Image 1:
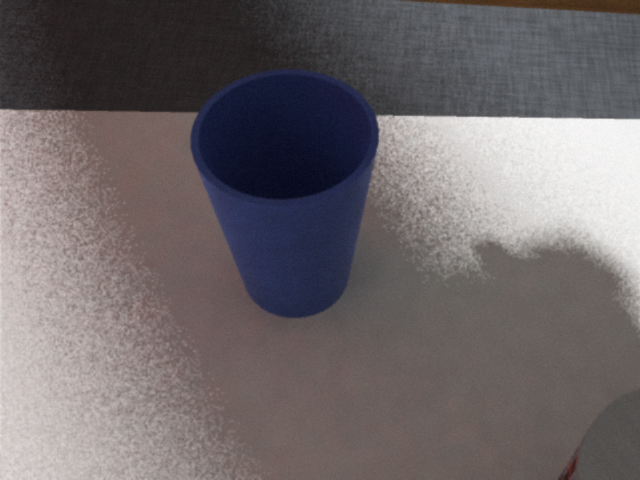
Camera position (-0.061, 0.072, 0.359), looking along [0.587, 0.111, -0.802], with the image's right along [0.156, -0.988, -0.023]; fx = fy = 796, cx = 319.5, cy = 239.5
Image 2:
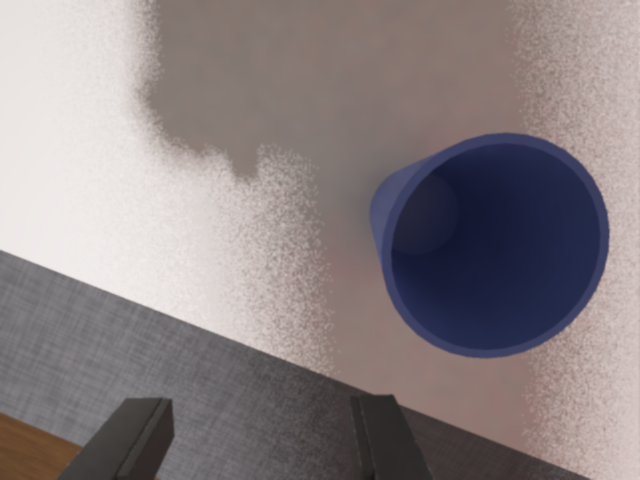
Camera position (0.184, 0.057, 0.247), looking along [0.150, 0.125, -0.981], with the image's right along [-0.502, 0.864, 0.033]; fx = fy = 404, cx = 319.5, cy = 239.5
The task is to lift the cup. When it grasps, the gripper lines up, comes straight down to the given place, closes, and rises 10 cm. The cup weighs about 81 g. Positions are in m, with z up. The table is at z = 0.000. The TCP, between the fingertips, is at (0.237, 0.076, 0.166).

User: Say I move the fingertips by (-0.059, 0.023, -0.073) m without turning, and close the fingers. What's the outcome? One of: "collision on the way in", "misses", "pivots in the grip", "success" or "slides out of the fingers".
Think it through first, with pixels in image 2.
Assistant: Open fingertips: (360, 203) and (459, 203)
Their height above the table: 0.093 m
Way in: clear.
The fingers overlap it by 0.015 m from their tips.
Width at the pads: 0.009 m
Once gripped, the pads press on it about 5° from head-on.
Weight: about 81 g
Center of mass: (443, 226), 0.039 m horizontally from the middle of where it's gripped
The pads can hold that.
Answer: success

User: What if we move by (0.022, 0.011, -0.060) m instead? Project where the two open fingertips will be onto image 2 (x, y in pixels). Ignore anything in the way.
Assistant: (225, 375) and (326, 373)

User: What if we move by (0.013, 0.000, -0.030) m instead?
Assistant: (187, 388) and (315, 387)

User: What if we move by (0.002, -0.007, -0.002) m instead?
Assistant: (142, 404) and (314, 401)

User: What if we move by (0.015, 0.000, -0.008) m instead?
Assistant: (158, 443) and (313, 440)

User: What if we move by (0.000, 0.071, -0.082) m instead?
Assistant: (380, 370) and (465, 368)

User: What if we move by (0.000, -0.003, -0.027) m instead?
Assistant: (196, 354) and (330, 352)

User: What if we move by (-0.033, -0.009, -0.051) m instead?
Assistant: (244, 230) and (359, 230)

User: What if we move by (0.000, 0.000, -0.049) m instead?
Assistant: (221, 326) and (333, 325)
